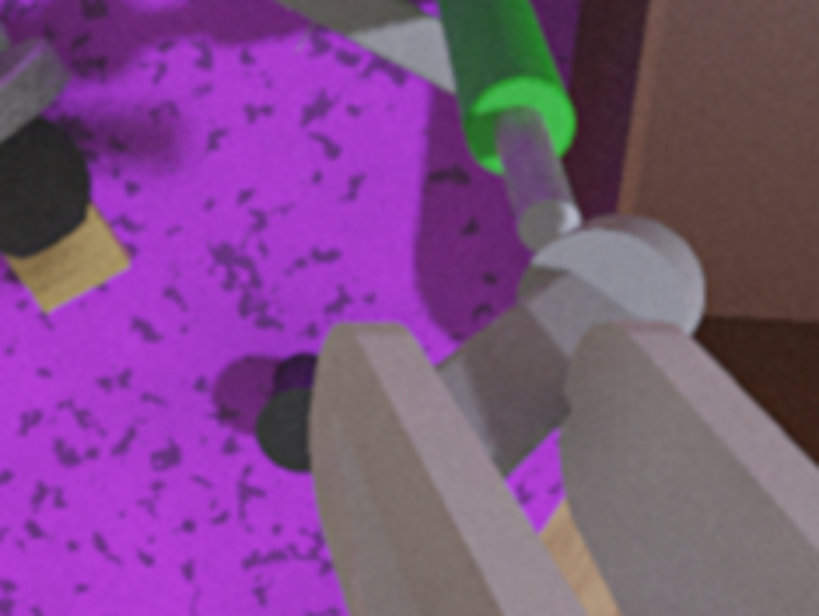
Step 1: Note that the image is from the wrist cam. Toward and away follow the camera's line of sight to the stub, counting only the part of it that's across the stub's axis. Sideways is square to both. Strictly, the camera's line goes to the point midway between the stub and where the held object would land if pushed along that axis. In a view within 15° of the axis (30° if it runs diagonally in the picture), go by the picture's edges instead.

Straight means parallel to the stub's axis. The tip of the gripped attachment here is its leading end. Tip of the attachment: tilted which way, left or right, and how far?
16° to the right

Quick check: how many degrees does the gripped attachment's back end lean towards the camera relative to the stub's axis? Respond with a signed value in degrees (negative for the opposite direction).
17

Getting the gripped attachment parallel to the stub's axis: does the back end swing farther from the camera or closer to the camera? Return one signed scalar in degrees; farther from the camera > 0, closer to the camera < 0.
17

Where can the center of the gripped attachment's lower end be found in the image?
(620, 290)

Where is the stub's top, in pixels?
(549, 226)

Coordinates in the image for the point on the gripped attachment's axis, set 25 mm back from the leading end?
(562, 340)

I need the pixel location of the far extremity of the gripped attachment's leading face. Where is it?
(637, 364)

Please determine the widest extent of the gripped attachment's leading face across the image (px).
164

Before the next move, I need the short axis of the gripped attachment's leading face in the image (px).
150

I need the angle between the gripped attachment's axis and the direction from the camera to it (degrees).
17

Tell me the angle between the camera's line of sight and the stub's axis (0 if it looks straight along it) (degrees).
22

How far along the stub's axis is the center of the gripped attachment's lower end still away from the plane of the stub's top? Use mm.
22.8 mm

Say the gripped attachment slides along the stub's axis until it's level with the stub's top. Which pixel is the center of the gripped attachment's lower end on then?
(593, 218)

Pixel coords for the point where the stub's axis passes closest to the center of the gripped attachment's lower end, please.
(570, 299)
